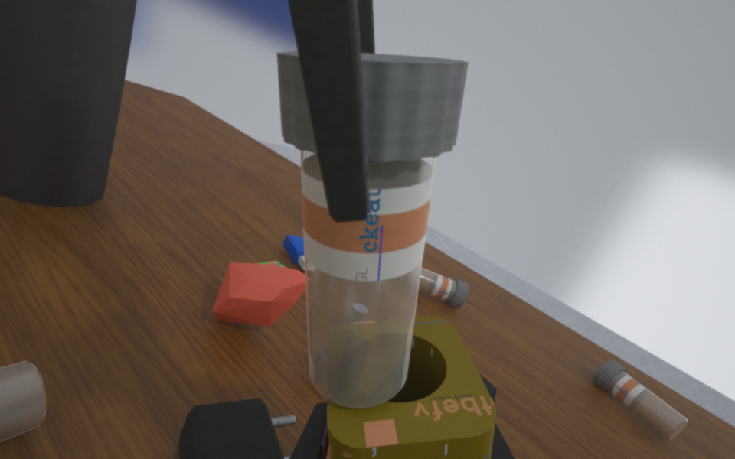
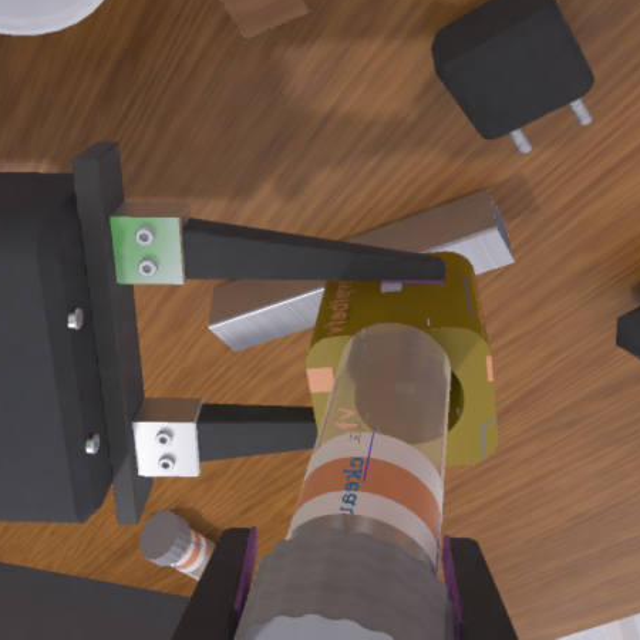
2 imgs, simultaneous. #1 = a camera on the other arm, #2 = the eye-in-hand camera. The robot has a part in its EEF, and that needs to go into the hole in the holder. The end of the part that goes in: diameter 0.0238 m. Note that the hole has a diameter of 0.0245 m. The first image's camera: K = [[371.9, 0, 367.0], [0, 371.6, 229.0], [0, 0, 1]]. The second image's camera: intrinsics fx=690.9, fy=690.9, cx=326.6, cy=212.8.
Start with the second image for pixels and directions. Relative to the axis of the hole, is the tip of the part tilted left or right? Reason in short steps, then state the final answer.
Tip at (395, 366)
50 mm back along its center line: (359, 566)
If it were straight, that would be at (389, 549)
The difference has a component of 29.9 px left
At about 6.59 px/mm, that's 29.9 / 6.59 = 4.5 mm
Its rear end leans asin(4.5 / 50) = 5° that way, so its tip points right
Answer: right
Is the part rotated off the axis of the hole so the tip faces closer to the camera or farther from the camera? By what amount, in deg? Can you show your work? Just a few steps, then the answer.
Tip at (395, 366)
50 mm back along its center line: (359, 566)
If it were straight, that would be at (389, 549)
The difference has a component of 20.9 px farther from the camera
At about 5.01 px/mm, that's 20.9 / 5.01 = 4.2 mm
Its rear end leans asin(4.2 / 50) = 5° that way, so its tip points closer to the camera
Answer: closer, 5°
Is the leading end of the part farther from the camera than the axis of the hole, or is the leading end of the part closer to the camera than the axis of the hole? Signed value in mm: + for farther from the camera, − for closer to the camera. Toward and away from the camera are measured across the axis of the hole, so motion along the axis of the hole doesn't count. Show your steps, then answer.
The second image: tip at (395, 366), hole at (408, 399)
The first image: tip at (358, 367), hole at (396, 363)
Let g be the gap along the axis, d the offset away from the second image's camera, and s the offset to the right in the second image
s ≈ -3.0 mm
In the second image it looks -6.9 mm out along the axis: 0.58 g + 0.82 d + 0.01 s = -6.9
In the first image it looks -1.1 mm out along the axis: 0.75 g + 0.02 d + 0.66 s = -1.1
Solving: g = 1.4 mm, d = -9.4 mm
Answer: -9.4
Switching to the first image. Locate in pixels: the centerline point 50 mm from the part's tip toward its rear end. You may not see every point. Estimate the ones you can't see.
(367, 169)
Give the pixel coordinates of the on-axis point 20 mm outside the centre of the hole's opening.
(396, 294)
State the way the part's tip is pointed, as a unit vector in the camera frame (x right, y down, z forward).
[-0.04, 0.89, 0.46]
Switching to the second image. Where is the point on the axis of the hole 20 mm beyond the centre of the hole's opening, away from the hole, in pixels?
(408, 459)
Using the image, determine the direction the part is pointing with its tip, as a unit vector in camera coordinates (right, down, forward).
[0.20, -0.42, 0.88]
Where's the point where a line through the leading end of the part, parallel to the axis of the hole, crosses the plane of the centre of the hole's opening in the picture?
(395, 362)
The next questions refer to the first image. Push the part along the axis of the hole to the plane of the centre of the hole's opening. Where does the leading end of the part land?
(358, 372)
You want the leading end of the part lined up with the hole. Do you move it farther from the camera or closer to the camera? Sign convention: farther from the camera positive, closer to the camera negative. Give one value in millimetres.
2.7
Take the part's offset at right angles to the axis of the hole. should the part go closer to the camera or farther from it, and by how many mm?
farther from the camera, 2.7 mm
